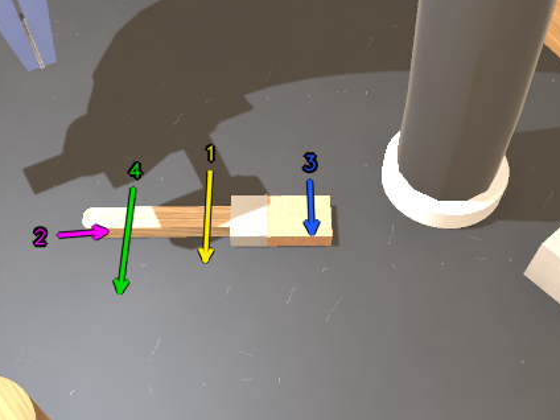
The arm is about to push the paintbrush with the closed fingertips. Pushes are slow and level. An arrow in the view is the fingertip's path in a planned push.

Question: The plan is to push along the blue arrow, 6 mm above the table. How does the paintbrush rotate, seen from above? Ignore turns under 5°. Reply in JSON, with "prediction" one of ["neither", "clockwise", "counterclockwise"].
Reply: {"prediction": "clockwise"}
